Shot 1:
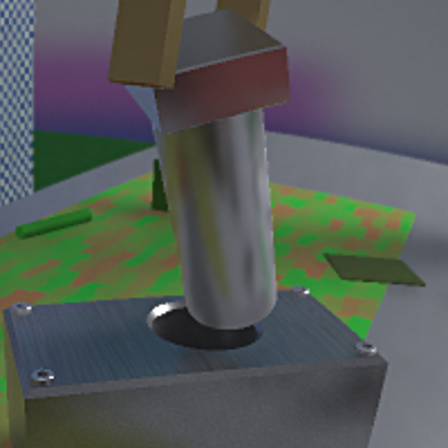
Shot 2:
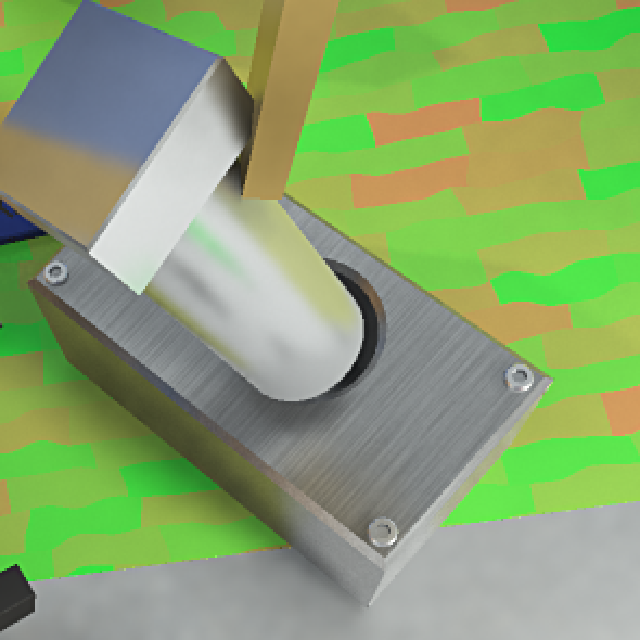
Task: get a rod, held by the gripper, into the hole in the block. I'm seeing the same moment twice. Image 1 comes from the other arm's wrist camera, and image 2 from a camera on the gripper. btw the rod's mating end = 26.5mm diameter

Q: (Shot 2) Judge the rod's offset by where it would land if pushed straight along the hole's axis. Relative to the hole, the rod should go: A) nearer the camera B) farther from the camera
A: B

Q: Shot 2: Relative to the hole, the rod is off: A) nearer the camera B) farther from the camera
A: A

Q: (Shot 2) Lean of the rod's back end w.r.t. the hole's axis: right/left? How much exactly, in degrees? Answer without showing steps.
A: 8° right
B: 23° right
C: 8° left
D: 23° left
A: D

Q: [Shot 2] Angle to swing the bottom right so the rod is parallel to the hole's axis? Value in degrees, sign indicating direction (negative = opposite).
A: -23
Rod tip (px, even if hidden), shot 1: x=231, y=302
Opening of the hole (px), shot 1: x=205, y=323
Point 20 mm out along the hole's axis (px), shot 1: x=211, y=261
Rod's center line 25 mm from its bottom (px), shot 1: x=223, y=234
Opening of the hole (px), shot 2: x=304, y=328
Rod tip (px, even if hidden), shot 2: x=305, y=344
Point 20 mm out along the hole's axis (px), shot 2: x=306, y=284
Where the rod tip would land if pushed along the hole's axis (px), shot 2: x=304, y=362
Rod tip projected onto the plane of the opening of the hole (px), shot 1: x=228, y=331
